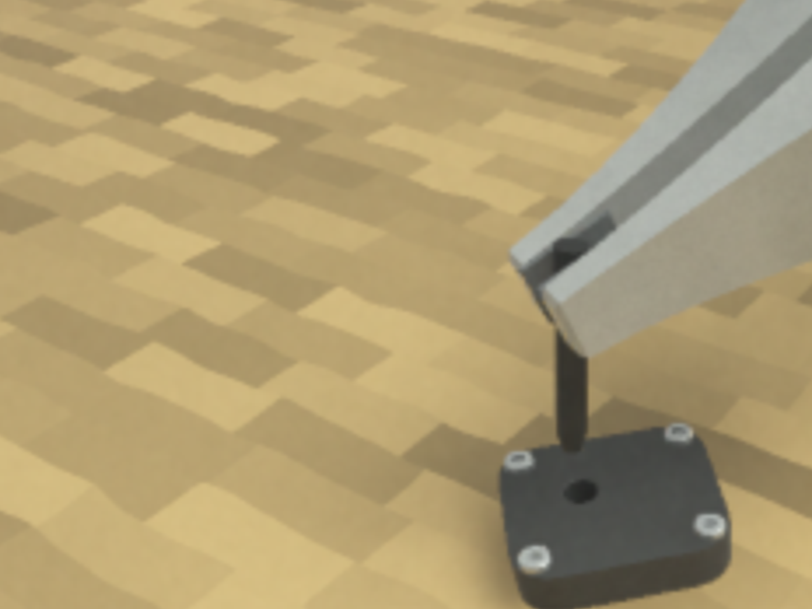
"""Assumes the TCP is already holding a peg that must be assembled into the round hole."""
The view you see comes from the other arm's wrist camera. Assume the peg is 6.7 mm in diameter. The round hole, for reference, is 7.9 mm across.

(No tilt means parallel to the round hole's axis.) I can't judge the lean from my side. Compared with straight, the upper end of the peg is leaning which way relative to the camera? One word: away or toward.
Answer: away
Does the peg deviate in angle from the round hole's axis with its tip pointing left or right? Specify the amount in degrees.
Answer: Left, 8.5°
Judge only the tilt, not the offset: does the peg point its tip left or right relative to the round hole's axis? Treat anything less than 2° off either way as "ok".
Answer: Left
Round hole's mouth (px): (580, 490)
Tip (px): (571, 447)
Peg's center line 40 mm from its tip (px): (571, 268)
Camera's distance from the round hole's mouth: 21.4 cm
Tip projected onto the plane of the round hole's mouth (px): (580, 494)
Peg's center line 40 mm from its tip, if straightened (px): (540, 278)
